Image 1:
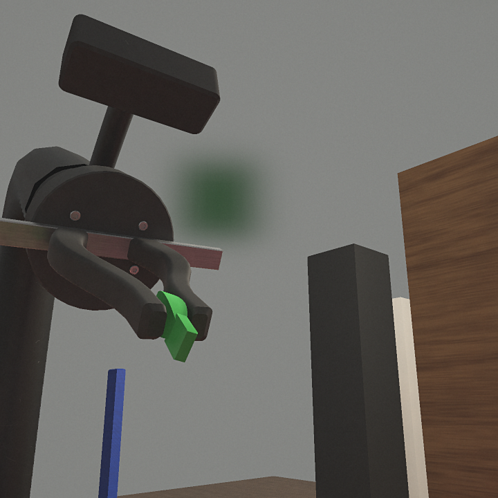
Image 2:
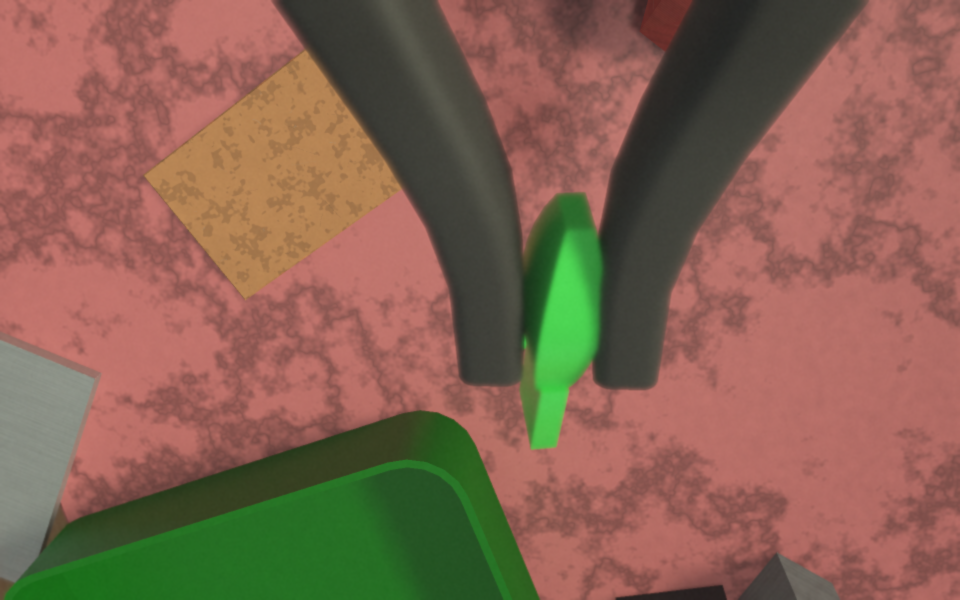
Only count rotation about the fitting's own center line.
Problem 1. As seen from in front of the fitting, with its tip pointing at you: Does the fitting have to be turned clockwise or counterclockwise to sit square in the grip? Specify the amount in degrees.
11° counterclockwise
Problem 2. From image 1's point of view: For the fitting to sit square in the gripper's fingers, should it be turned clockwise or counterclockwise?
Counterclockwise
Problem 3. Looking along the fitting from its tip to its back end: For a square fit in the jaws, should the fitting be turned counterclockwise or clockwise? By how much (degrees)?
11° counterclockwise
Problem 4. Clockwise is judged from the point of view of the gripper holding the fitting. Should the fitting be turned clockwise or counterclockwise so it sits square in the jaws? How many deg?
11° clockwise
